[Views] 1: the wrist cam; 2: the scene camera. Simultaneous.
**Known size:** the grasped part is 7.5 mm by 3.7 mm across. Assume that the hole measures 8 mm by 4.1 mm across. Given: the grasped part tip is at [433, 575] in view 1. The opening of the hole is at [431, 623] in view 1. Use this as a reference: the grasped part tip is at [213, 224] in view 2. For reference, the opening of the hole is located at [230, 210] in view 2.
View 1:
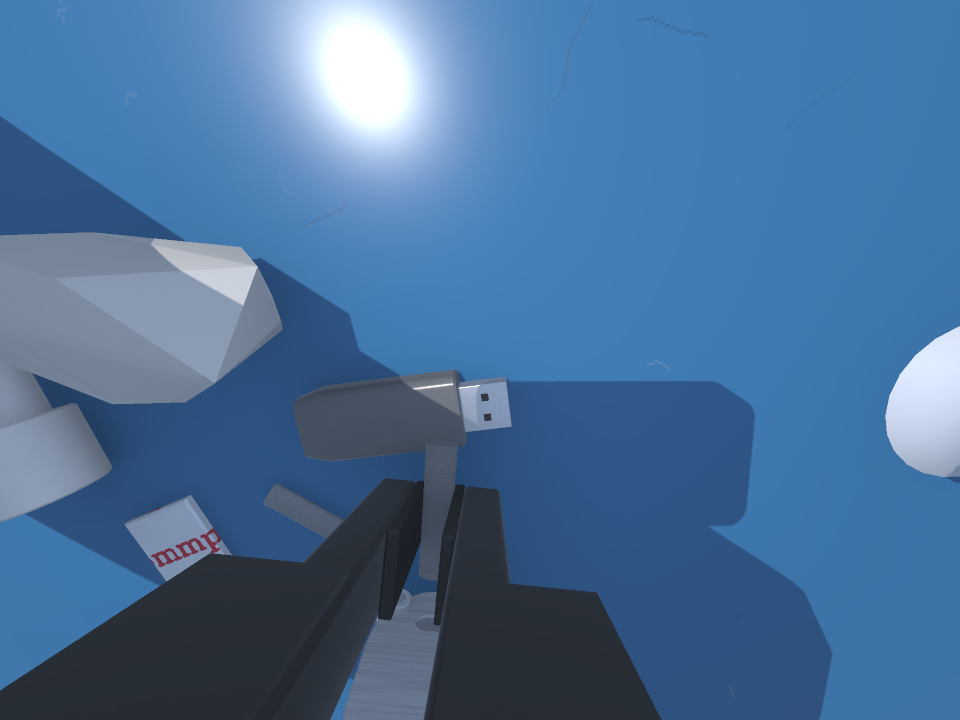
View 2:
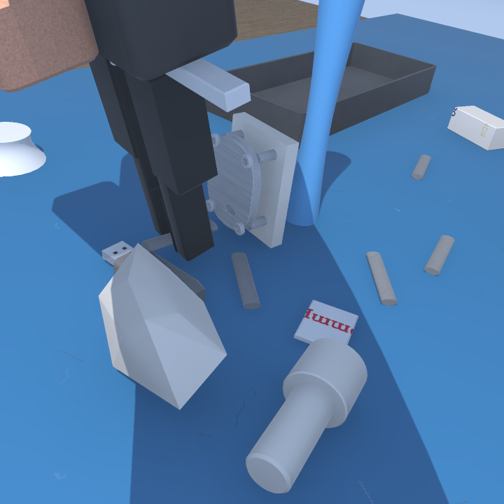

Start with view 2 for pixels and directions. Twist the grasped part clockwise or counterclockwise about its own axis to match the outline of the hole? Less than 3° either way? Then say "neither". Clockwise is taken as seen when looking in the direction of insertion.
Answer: neither
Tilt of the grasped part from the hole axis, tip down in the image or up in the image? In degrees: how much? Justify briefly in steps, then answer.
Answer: Tip at [213, 224]
30 mm back along its center line: [160, 242]
If it were straight, that would be at [160, 242]
The difference has a component of 0.0 px down in the image
At about 2.17 px/mm, that's 0.0 / 2.17 = 0.0 mm
Its back end leans asin(0.0 / 30) = 0° that way
Final answer: 0°
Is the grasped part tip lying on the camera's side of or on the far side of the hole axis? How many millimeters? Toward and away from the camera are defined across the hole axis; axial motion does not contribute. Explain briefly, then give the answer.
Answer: View 2: tip at [213, 224], hole at [230, 210]
View 1: tip at [433, 575], hole at [431, 623]
Let g be the gap along the axis, d the offset away from view 2's camera, and s the offset downward in view 2
s ≈ 4.4 mm
In view 2 it looks 9.8 mm out along the axis: 0.84 g + 0.55 d - 0.01 s = 9.8
In view 1 it looks -0.5 mm across the axis (right is positive): 0.83 d - 0.56 s = -0.5
Solving: g = 10.2 mm, d = 2.4 mm
Final answer: far side, 2.4 mm
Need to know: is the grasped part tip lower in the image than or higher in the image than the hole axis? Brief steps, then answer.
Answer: Tip at [213, 224], hole at [230, 210]
Gap along the axis ≈ 10.2 mm
Pushed straight in, it lands at [230, 219]
Its miss has a component of 8.7 px down in the image
Scale that way ≈ 2.0 px/mm
Offset = 8.7 / 2.0 = 4.4 mm
Final answer: lower
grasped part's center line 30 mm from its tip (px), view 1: [440, 472]
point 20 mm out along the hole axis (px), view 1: [436, 557]
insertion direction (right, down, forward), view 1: [-0.08, 0.97, 0.24]
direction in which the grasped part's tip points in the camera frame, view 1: [-0.08, 0.97, 0.24]
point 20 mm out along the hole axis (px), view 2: [196, 220]
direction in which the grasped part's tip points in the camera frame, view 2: [0.78, -0.29, 0.55]
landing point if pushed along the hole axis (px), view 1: [431, 606]
